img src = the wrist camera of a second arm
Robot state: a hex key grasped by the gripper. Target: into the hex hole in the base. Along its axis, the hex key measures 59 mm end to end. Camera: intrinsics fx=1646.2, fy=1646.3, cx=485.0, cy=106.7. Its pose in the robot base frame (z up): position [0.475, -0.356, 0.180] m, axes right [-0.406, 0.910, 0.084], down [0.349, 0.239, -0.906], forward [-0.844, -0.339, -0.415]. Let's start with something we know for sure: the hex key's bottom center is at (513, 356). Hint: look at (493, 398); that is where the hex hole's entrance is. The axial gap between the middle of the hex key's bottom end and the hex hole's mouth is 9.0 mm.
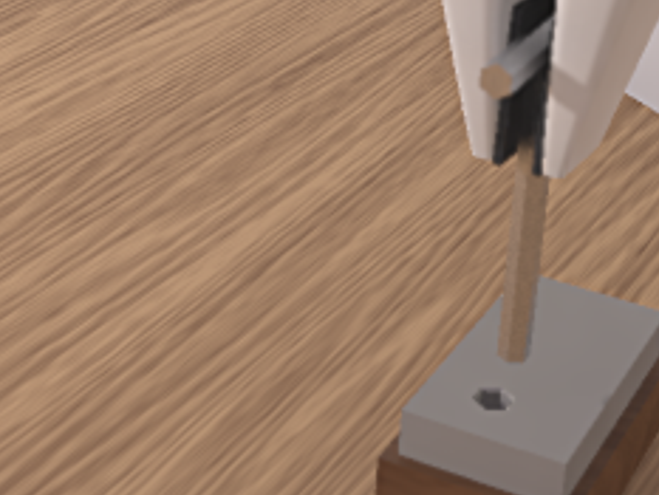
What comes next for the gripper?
Move the hex key 2 mm left and 1 mm farther from the camera. Then push it straight in.

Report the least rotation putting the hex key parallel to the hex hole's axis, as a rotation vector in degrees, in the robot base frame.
[0, 0, 0]

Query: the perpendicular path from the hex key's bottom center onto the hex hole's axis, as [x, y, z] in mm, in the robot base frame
[0.3, -2.5, 0.0]

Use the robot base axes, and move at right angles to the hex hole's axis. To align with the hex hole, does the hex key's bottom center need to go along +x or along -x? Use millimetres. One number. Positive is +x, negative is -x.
0

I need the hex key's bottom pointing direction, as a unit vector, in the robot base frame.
[0.00, 0.00, -1.00]

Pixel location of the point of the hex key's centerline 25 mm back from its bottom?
(527, 221)

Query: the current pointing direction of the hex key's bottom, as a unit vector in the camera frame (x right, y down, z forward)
[-0.08, 0.91, 0.42]

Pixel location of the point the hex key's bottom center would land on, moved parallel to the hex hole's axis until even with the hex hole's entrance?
(508, 402)

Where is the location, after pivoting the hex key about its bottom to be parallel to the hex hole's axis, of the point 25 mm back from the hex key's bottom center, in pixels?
(527, 221)
